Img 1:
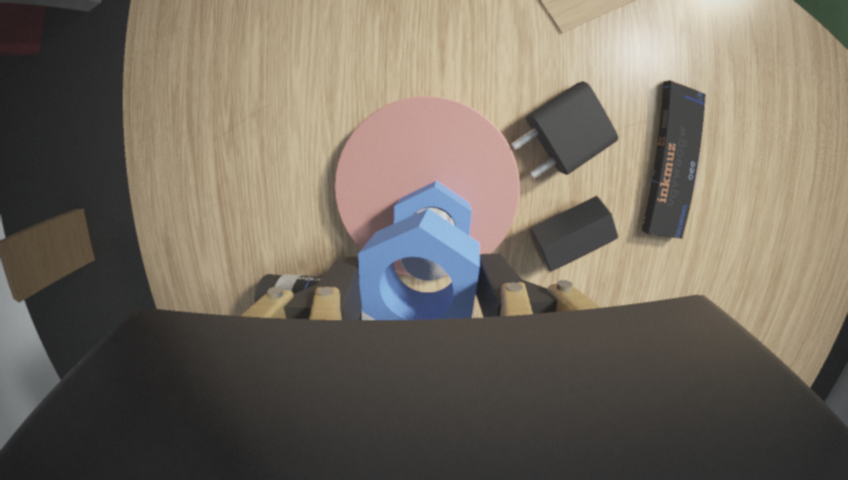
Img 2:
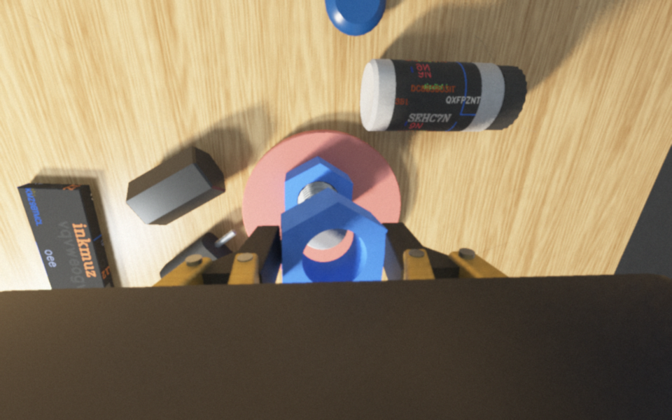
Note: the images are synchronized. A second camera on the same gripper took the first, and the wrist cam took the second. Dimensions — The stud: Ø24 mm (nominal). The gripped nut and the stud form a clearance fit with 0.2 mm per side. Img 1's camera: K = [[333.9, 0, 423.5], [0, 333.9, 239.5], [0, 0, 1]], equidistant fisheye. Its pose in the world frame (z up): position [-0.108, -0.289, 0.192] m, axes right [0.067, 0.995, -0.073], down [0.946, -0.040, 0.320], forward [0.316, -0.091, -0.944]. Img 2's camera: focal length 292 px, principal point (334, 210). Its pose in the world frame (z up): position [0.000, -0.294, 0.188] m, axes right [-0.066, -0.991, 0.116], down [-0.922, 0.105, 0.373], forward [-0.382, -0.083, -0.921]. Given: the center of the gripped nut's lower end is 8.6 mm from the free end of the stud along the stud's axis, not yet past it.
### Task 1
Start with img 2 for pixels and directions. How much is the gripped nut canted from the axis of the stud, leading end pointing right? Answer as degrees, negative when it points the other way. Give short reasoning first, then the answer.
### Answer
Leading end at (325, 236)
20 mm back along its center line: (334, 258)
If it were straight, that would be at (330, 261)
The difference has a component of 4.6 px right
At about 2.69 px/mm, that's 4.6 / 2.69 = 1.7 mm
Its back end leans asin(1.7 / 20) = 5° that way, so its leading end points left
So: -5
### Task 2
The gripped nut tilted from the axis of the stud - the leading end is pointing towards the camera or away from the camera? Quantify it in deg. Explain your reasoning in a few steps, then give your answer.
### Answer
Leading end at (325, 236)
20 mm back along its center line: (334, 258)
If it were straight, that would be at (330, 261)
The difference has a component of 1.5 px towards the camera
At about 2.31 px/mm, that's 1.5 / 2.31 = 0.6 mm
Its back end leans asin(0.6 / 20) = 2° that way, so its leading end points away from the camera
So: away, 2°
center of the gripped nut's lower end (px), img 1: (425, 264)
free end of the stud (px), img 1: (427, 256)
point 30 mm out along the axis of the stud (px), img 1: (421, 290)
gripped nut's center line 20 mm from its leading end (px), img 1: (416, 290)
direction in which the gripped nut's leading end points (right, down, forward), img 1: [0.15, -0.36, 0.92]
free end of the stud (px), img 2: (323, 228)
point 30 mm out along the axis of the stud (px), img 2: (330, 263)
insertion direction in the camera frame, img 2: [-0.12, -0.37, 0.92]
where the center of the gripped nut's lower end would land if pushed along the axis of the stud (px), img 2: (324, 228)
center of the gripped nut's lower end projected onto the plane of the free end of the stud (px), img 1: (426, 256)
